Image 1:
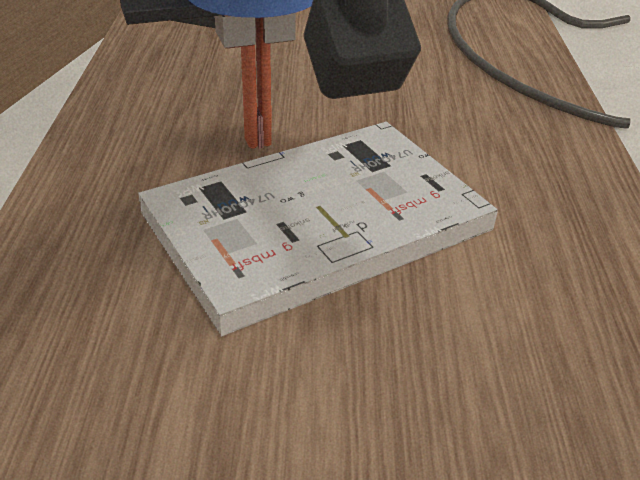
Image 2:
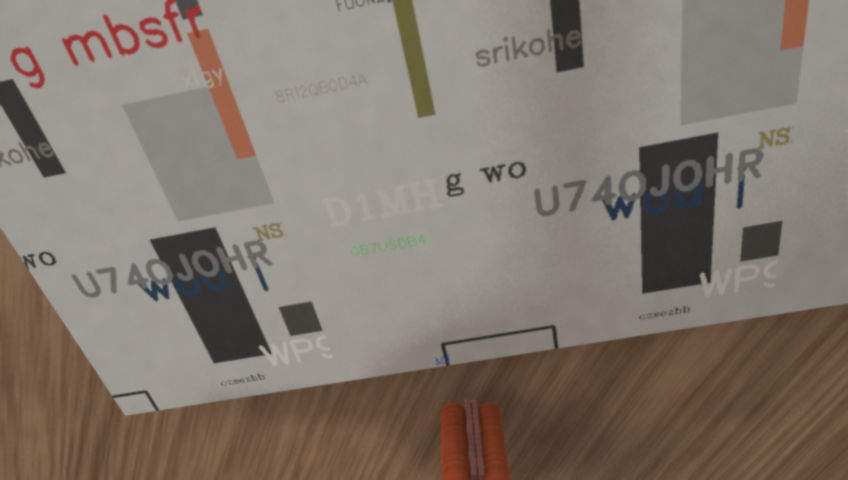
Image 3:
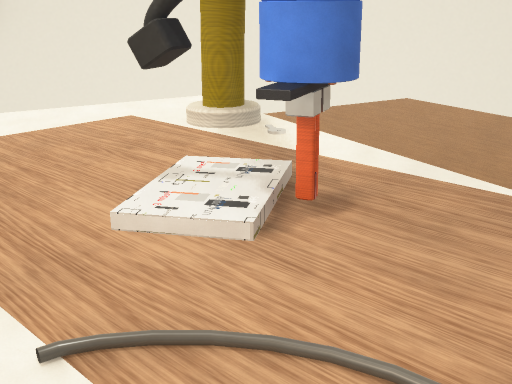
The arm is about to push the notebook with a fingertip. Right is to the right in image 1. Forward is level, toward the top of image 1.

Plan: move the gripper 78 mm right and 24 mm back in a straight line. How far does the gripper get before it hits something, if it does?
About 21 mm
